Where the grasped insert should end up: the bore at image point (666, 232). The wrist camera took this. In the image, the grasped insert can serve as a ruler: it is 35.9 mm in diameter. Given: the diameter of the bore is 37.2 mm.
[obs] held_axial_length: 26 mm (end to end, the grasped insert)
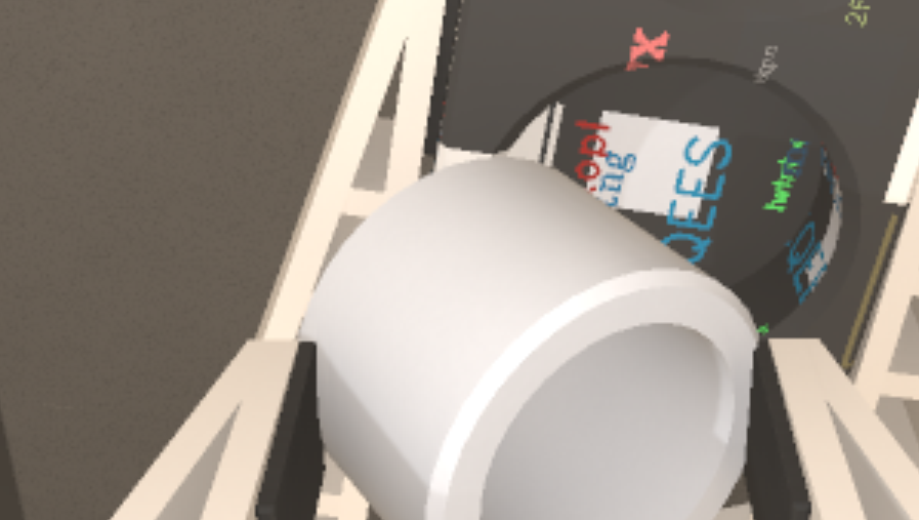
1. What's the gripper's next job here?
Swing the grasped insert's tail end 33° left, pivoting on its leading end. Move the grasped insert 21.0 mm right and 2.9 mm to the near side. Then push it straight in.
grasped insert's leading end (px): [463, 324]
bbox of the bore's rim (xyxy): [489, 73, 842, 373]
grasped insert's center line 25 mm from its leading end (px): [609, 458]
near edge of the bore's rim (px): [668, 73]
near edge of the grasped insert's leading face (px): [449, 166]
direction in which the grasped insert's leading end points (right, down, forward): [-0.56, -0.38, 0.73]
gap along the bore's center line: 11.1 mm
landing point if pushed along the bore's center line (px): [467, 261]
